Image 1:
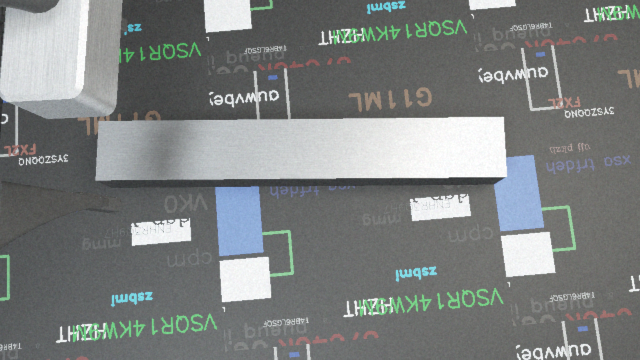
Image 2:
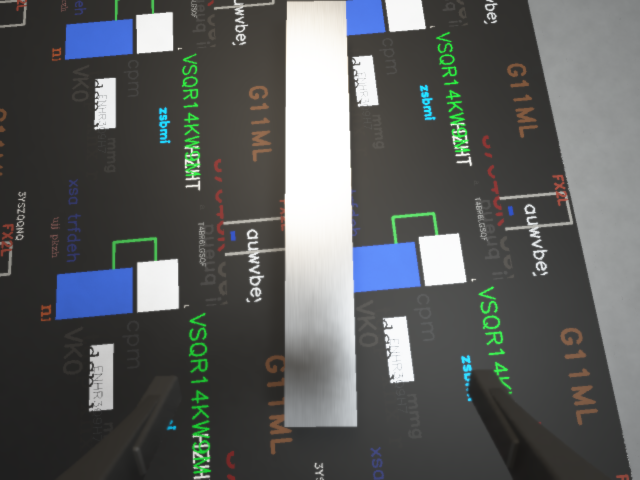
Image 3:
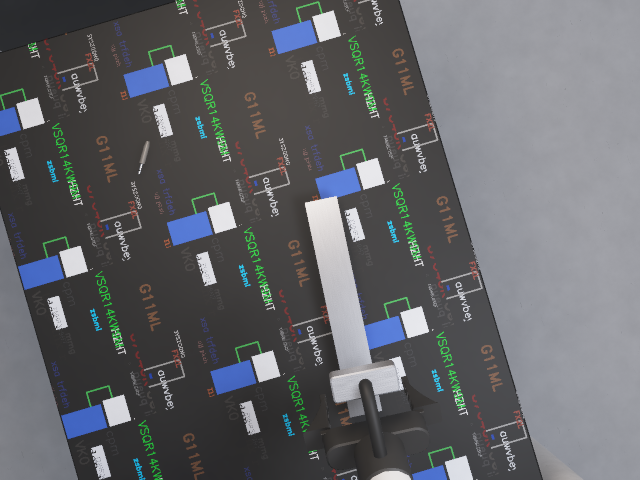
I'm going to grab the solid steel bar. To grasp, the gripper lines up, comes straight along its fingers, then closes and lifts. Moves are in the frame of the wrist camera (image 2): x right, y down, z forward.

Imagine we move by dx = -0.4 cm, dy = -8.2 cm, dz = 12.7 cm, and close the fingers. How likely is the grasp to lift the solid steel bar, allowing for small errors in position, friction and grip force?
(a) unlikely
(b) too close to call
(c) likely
b
